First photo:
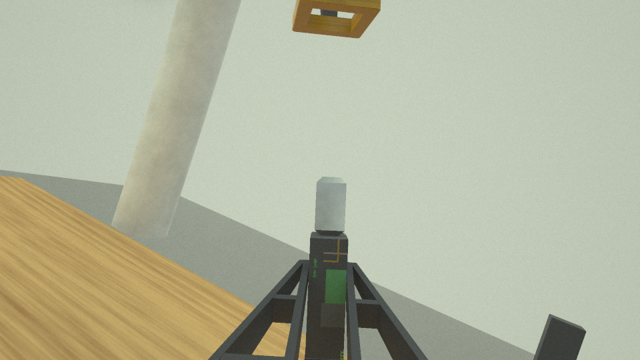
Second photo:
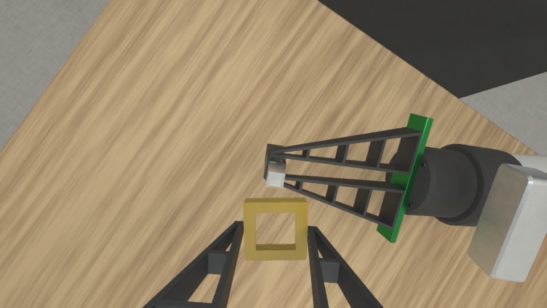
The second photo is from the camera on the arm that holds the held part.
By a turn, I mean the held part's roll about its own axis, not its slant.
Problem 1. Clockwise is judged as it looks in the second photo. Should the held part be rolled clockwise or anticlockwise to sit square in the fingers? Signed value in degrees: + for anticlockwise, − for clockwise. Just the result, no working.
-4

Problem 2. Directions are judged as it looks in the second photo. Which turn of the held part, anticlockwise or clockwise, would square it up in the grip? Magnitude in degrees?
Clockwise, 4 deg

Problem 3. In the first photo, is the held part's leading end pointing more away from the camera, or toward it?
Toward
